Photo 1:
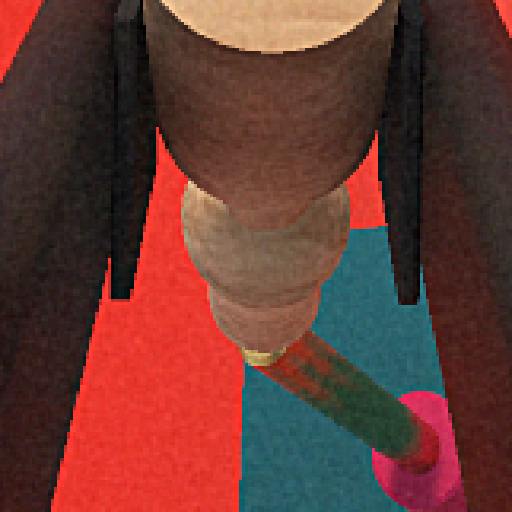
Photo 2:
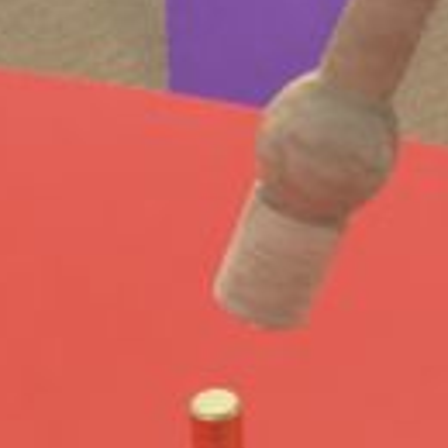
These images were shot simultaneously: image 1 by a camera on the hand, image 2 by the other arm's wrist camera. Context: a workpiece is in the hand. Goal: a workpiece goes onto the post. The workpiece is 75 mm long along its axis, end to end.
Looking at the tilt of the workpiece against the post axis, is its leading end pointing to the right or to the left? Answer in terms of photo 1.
left
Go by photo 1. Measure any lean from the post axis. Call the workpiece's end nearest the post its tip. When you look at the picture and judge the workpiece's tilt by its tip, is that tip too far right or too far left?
The tip is too far left.
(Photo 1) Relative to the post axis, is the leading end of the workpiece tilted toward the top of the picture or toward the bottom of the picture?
down
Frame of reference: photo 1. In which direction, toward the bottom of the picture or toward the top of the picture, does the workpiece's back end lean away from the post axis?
up
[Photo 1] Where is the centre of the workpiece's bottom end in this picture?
(264, 292)
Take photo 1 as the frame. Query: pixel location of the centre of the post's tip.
(260, 331)
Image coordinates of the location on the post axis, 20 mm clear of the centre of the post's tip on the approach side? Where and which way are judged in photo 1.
(190, 280)
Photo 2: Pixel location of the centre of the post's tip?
(215, 401)
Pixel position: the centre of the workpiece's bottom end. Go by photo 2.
(258, 305)
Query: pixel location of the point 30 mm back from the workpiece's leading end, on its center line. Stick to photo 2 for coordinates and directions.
(354, 83)
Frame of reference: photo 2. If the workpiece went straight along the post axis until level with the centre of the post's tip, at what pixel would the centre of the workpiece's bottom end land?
(261, 400)
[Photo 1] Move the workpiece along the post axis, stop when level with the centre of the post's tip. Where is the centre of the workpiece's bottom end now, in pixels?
(309, 327)
